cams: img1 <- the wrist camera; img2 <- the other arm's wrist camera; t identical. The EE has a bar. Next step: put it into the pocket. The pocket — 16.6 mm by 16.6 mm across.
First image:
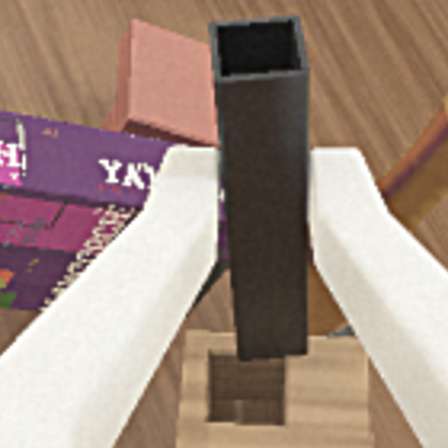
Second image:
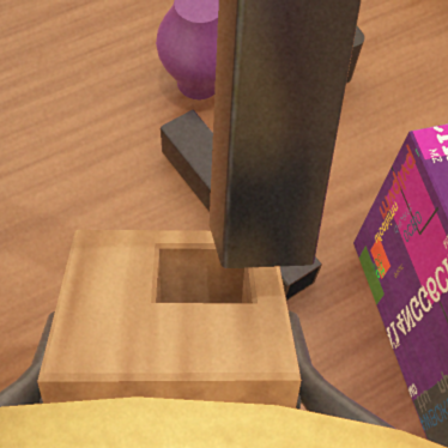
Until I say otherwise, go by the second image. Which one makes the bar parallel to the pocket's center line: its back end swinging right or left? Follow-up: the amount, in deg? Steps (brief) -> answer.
Leading end at (259, 242)
30 mm back along its center line: (281, 40)
If it were straight, that would be at (278, 44)
The difference has a component of 3.0 px right
At about 7.68 px/mm, that's 3.0 / 7.68 = 0.4 mm
Its back end leans asin(0.4 / 30) = 1° that way, so its leading end points left
Answer: 1 degree left
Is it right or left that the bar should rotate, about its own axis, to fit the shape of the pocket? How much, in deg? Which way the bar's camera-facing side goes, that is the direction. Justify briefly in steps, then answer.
Across its leading end, its midline runs from (214, 244) to (303, 241)
Matched to the pocket, that would run from (214, 241) to (304, 243)
So it's rolled about 6° right
Answer: 6 degrees left
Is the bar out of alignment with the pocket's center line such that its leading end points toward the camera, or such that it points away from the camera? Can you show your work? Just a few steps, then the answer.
Leading end at (259, 242)
30 mm back along its center line: (281, 40)
If it were straight, that would be at (278, 44)
The difference has a component of 5.1 px away from the camera
At about 2.41 px/mm, that's 5.1 / 2.41 = 2.1 mm
Its back end leans asin(2.1 / 30) = 4° that way, so its leading end points toward the camera
Answer: Toward
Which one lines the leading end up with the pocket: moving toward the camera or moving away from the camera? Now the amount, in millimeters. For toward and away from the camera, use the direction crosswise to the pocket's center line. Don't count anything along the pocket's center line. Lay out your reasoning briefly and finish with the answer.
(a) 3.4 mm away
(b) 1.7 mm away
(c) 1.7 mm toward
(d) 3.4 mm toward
The second image: leading end at (259, 242), pocket at (203, 271)
The first image: leading end at (270, 329), pocket at (247, 387)
Let g be the gap along the axis, d the offset away from the second image's camera, and s the offset to the right in the second image
s ≈ 9.3 mm
In the second image it looks 4.9 mm out along the axis: 0.81 g + 0.59 d - 0.03 s = 4.9
In the first image it looks 4.1 mm across the axis (right is positive): -1.0 d + 0.07 s = 4.1
Solving: g = 8.9 mm, d = -3.4 mm
Answer: a
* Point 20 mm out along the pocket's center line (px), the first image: (250, 334)
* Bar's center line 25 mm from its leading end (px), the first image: (266, 254)
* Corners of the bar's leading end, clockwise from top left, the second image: (208, 222), (292, 220), (315, 265), (221, 268)
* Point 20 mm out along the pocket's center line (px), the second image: (205, 166)
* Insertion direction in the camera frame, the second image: [-0.04, 0.71, 0.70]
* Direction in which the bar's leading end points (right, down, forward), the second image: [-0.06, 0.76, 0.65]
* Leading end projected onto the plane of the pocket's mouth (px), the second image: (255, 286)
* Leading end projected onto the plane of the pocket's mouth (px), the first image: (268, 351)
